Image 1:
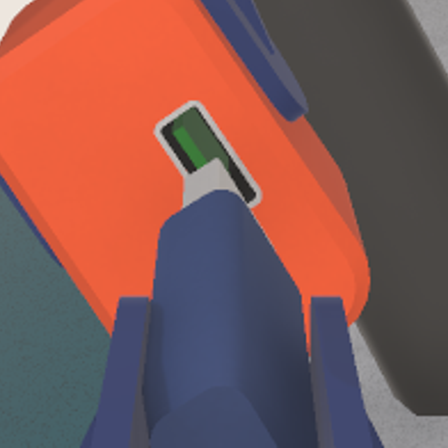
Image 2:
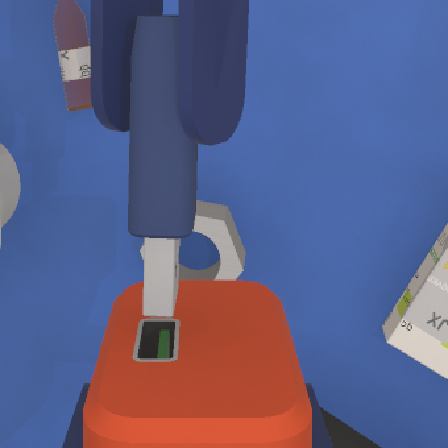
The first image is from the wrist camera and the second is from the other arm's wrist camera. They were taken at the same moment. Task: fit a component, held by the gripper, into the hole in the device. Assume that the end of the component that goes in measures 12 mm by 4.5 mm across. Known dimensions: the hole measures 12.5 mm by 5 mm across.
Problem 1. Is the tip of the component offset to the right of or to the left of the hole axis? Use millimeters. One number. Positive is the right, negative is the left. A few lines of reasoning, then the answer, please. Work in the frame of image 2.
Leading end at (161, 300), hole at (157, 338)
Gap along the axis ≈ 3.8 mm
Pushed straight in, it lands at (161, 325)
Its miss has a component of 4.1 px to the right
Scale that way ≈ 6.61 px/mm
Offset = 4.1 / 6.61 = 0.6 mm
Final answer: 0.6

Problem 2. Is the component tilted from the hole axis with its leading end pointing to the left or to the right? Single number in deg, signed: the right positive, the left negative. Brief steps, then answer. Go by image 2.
Leading end at (161, 300)
30 mm back along its center line: (165, 107)
If it were straight, that would be at (161, 107)
The difference has a component of 4.4 px to the right
At about 6.49 px/mm, that's 4.4 / 6.49 = 0.7 mm
Its back end leans asin(0.7 / 30) = 1° that way, so its leading end points to the left
Final answer: -1

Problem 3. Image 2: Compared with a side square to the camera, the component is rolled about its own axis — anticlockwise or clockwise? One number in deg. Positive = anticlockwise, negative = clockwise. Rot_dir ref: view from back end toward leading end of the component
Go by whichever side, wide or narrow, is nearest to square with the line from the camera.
-5

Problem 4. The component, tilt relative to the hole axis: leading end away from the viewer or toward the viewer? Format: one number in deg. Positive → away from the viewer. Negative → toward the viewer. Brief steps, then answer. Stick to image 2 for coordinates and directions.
If it were straight, the component would be seen about 68° from end-on
It's seen about 68° from end-on
Its back end leans 68 - 68 = 0°
Final answer: 0

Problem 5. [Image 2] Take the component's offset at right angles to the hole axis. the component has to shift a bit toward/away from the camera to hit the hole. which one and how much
toward, 4.6 mm

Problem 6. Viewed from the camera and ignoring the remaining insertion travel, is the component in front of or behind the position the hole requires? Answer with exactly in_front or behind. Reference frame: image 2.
behind

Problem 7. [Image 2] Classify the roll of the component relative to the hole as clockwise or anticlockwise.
Clockwise

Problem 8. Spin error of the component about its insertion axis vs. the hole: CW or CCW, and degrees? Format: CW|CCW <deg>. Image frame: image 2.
CW 2

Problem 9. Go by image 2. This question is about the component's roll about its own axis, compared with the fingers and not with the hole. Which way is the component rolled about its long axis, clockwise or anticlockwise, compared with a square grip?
Anticlockwise
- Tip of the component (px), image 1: (229, 213)
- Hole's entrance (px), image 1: (208, 163)
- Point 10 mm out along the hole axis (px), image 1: (209, 201)
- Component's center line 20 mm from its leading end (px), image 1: (230, 309)
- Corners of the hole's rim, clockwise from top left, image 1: (158, 129), (195, 104), (258, 196), (221, 222)
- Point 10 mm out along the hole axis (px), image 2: (157, 271)
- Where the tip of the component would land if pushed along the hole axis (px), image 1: (228, 199)
